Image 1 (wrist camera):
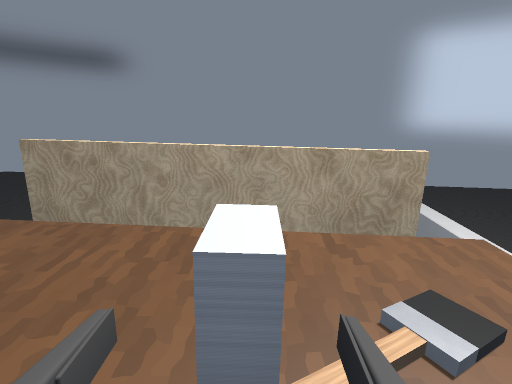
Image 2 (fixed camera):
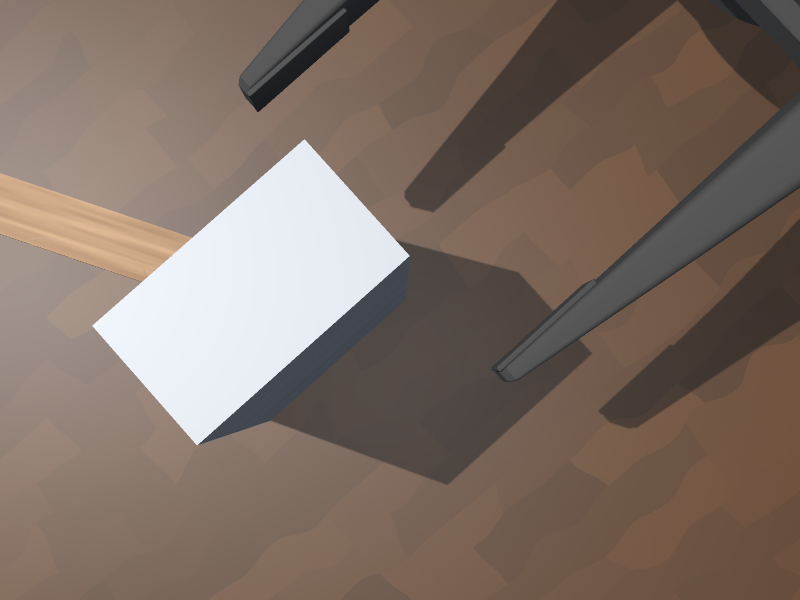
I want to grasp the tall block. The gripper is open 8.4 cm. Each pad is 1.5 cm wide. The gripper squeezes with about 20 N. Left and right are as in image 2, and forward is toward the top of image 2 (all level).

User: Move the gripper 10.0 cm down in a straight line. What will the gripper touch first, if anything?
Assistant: The table
